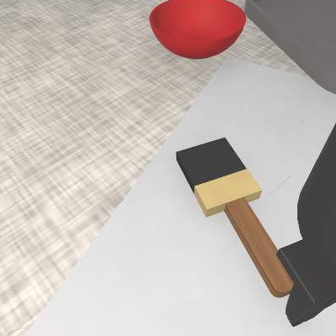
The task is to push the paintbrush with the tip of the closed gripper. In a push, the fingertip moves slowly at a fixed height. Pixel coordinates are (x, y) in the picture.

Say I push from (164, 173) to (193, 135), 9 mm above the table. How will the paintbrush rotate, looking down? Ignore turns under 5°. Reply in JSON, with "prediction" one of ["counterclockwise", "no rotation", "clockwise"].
{"prediction": "clockwise"}
